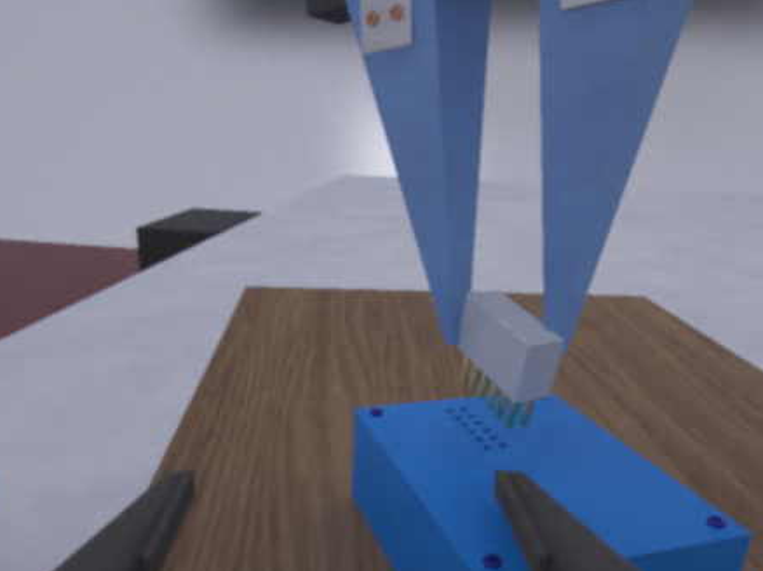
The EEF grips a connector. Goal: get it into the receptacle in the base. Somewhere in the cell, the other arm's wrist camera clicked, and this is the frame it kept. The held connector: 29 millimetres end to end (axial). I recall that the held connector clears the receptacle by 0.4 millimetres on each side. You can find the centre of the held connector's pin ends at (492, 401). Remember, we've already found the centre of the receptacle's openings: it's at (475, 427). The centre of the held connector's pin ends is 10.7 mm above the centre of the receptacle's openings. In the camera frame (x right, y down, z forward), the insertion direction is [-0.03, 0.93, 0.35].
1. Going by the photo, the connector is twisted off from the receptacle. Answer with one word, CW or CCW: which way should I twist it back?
CW
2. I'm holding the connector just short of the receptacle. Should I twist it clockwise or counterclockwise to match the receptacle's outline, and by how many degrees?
Clockwise, 6 degrees.
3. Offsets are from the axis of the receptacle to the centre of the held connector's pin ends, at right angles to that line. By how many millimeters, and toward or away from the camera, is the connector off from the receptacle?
3.5 mm toward the camera.
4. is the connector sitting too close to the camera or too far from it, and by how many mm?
too close to the camera, 3.5 mm
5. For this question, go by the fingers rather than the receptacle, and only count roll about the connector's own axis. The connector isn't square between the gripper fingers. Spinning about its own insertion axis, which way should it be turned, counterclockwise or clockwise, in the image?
counterclockwise
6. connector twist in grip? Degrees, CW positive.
+29°
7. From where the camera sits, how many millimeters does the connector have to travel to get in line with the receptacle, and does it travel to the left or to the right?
4.2 mm, to the left
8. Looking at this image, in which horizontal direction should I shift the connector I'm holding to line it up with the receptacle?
To the left.
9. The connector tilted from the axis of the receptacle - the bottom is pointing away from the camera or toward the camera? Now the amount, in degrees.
9° away
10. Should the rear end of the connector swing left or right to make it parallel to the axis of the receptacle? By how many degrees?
6° left
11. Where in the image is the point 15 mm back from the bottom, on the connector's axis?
(502, 358)
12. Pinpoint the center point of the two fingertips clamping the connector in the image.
(503, 348)
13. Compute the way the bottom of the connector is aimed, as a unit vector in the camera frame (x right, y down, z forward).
[-0.09, 0.86, 0.50]
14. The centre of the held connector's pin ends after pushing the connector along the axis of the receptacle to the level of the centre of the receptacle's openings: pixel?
(488, 433)
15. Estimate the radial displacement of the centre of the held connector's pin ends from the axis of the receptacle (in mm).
5.5
